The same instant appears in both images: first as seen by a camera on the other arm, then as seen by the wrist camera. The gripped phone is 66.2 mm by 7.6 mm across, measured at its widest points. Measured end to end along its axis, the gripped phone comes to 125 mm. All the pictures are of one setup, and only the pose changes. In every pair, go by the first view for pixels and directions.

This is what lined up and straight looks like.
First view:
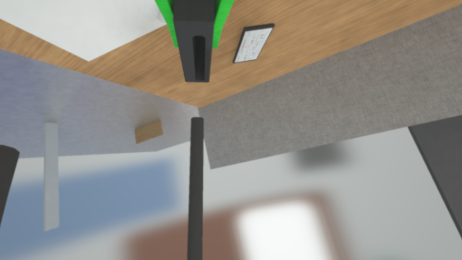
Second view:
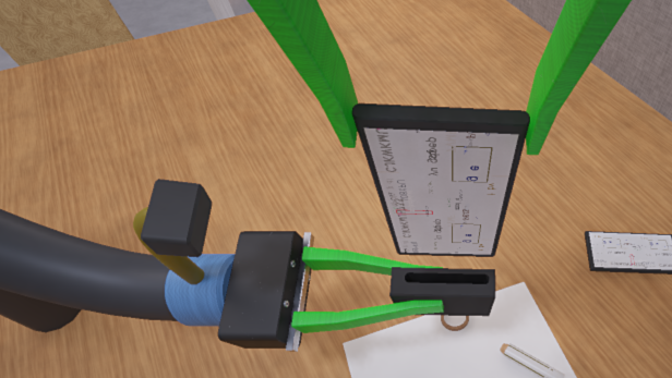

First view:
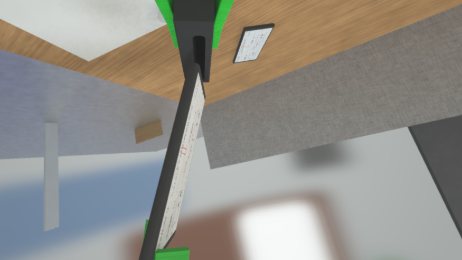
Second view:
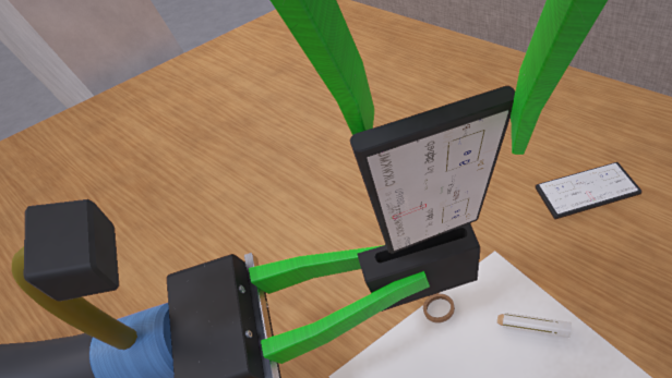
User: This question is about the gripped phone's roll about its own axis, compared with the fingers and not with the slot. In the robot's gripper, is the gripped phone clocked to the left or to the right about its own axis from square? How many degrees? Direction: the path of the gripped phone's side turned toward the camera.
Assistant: Left, 25°
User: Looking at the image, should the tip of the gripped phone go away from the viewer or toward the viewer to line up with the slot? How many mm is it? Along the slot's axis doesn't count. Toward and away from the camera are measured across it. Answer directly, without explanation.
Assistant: Toward, 9.3 mm
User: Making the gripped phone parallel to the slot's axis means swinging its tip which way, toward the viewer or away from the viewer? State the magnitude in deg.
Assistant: Away, 1°
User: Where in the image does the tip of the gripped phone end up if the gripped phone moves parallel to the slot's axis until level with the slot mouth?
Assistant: (199,68)

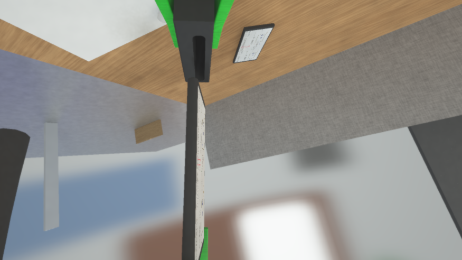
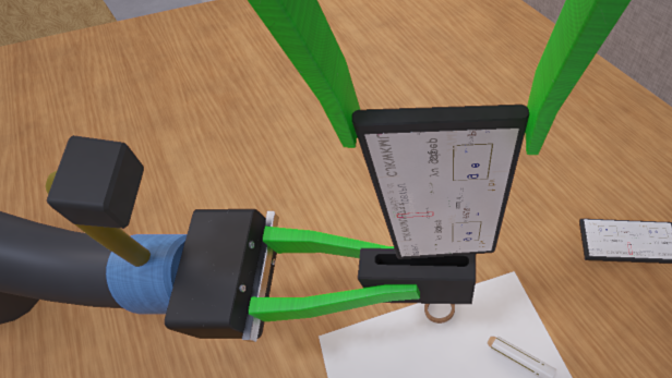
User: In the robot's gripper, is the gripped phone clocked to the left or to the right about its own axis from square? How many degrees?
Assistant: Left, 6°
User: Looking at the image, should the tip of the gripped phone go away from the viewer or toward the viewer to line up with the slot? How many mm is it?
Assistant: Toward, 17.7 mm
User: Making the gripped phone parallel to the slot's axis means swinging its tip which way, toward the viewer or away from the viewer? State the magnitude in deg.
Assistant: 0°
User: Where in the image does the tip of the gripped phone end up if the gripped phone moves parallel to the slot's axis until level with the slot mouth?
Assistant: (198,73)

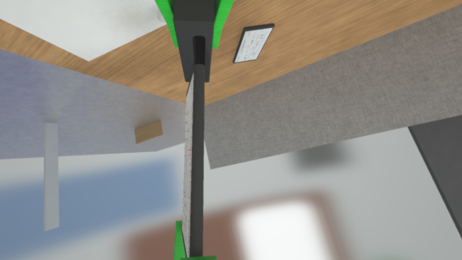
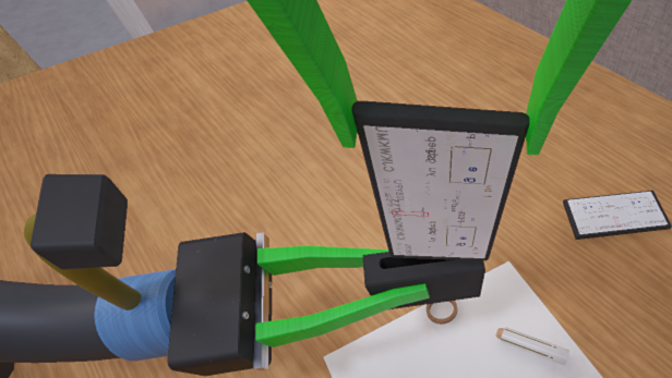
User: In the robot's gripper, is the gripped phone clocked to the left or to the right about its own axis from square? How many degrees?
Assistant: 0°
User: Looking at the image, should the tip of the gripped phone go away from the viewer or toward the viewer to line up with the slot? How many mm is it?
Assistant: Toward, 8.4 mm
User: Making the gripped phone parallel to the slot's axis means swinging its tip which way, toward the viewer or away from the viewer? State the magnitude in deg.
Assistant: Away, 2°
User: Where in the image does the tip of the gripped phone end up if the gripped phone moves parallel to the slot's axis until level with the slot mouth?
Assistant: (194,67)

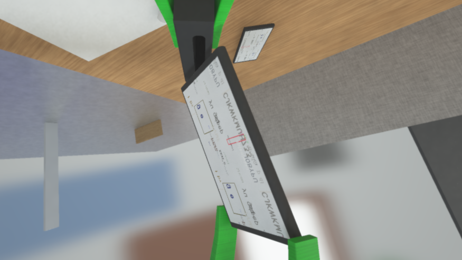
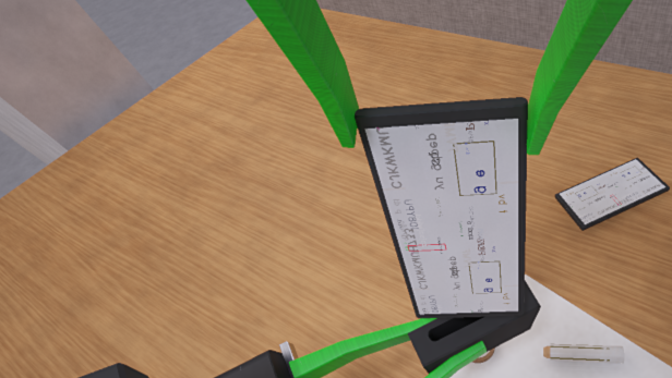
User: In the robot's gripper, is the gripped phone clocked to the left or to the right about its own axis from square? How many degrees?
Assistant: Right, 2°
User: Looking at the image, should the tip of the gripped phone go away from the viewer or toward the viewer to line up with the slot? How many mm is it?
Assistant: Away, 5.0 mm
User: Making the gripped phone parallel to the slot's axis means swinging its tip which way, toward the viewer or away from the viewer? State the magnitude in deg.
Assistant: Away, 6°
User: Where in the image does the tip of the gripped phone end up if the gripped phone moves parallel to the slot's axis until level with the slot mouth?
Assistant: (199,59)

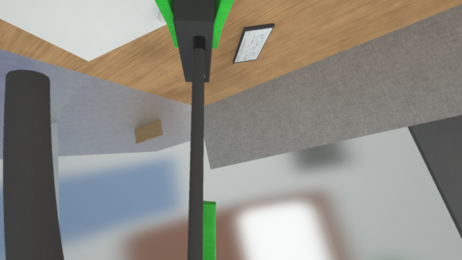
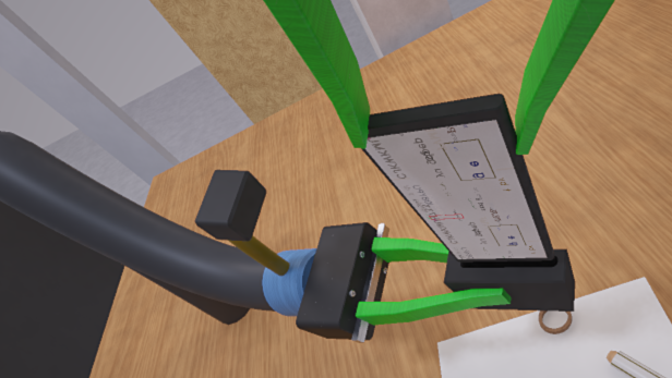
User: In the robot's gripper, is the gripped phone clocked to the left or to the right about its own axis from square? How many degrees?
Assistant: Right, 8°
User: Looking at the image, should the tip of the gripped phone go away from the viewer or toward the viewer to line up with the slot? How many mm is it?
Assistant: Away, 0.3 mm
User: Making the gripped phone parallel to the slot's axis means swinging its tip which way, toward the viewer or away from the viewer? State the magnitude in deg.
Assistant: 0°
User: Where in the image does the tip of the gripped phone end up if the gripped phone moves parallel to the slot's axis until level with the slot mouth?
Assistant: (199,62)
